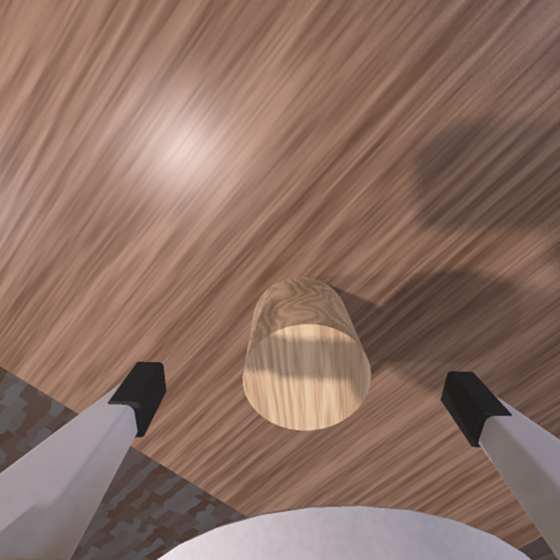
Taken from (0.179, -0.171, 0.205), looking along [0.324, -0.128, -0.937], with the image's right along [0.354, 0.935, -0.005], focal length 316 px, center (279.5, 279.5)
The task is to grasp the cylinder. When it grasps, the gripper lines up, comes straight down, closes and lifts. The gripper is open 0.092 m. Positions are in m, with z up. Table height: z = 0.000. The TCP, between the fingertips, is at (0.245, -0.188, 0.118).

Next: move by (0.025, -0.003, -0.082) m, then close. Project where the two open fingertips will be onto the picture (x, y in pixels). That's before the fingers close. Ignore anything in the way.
(228, 323) and (380, 328)

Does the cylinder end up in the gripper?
Yes
